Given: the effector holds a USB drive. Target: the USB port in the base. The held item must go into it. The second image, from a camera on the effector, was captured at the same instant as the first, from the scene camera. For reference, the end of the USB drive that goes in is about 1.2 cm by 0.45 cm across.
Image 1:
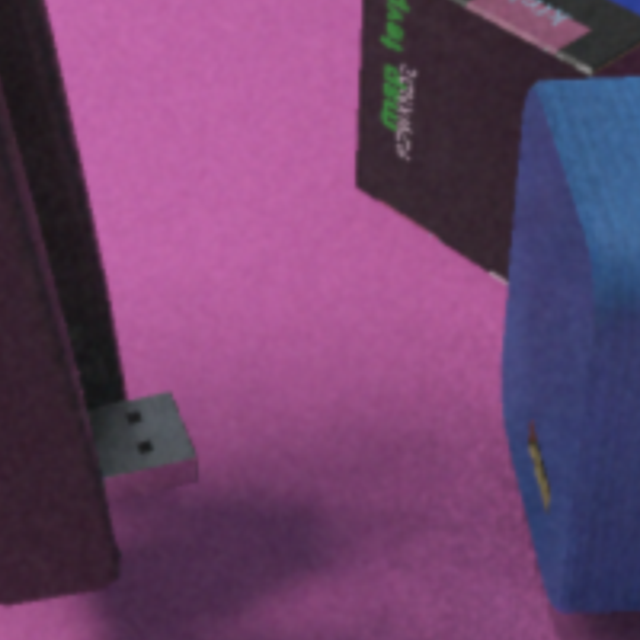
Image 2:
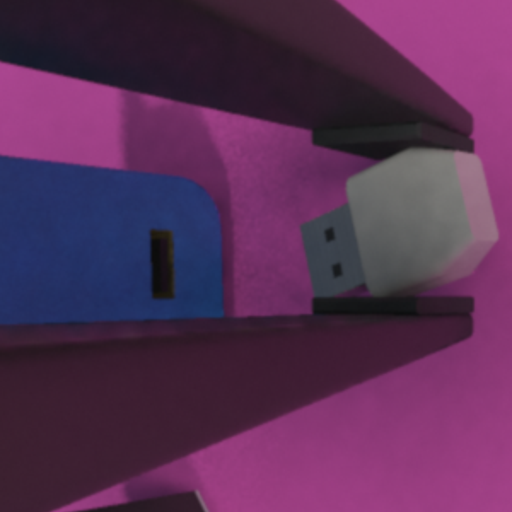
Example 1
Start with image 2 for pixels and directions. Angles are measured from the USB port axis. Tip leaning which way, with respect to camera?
Toward the camera.
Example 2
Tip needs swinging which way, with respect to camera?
Away from the camera.
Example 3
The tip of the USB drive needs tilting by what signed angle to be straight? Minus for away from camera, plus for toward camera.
-3°
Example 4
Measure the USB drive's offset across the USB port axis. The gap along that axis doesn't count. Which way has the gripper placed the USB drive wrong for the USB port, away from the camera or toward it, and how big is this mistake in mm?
Toward the camera, 4.4 mm.
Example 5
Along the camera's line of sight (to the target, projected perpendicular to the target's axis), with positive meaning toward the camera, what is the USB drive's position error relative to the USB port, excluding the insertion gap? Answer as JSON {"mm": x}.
{"mm": 4.4}
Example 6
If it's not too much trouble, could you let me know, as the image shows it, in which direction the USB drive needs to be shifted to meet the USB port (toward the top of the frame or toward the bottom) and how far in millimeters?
Toward the top of the frame, 3.3 mm
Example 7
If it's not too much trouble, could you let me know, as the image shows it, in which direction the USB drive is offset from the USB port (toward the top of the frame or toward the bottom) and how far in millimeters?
Toward the bottom of the frame, 3.3 mm
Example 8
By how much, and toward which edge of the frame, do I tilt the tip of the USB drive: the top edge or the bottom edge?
12° toward the top edge
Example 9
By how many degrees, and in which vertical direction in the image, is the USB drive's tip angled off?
12° down
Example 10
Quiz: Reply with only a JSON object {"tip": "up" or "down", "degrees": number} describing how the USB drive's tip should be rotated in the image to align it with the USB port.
{"tip": "up", "degrees": 12}
